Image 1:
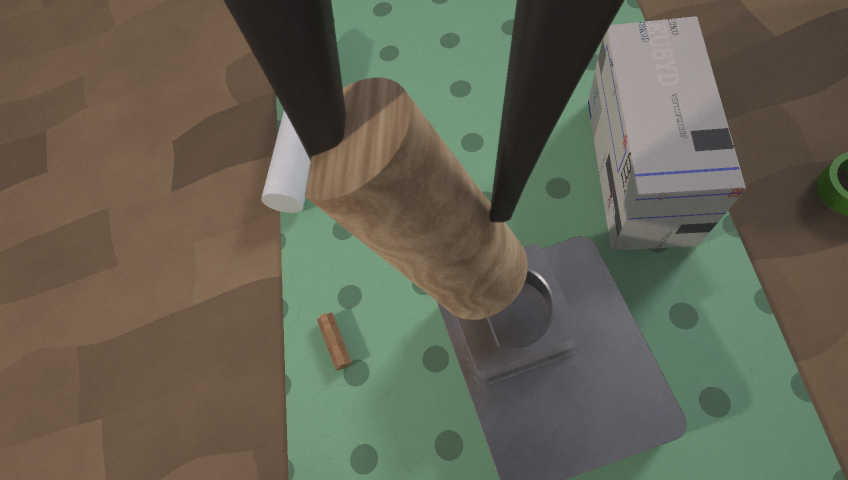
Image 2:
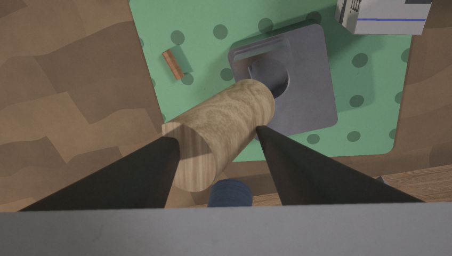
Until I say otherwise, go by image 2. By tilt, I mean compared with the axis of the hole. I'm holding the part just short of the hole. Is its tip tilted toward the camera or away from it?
Away from the camera.
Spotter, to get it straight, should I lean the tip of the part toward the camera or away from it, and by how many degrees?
Toward the camera, 6°
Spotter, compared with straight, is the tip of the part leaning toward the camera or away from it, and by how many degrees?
Away from the camera, 6°
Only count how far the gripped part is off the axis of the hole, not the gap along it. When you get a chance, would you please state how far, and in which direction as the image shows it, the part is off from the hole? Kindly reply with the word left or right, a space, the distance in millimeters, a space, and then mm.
left 12 mm
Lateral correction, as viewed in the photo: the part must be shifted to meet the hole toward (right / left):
Right
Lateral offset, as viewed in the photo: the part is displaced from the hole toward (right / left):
Left
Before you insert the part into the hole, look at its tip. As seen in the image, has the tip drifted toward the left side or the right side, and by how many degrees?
The right side, 20 degrees
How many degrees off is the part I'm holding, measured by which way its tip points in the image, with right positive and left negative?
20°
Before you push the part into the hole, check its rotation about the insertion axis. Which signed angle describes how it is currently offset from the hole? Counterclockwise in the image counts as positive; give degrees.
-18°
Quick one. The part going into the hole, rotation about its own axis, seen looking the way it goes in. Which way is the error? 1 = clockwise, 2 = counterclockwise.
1
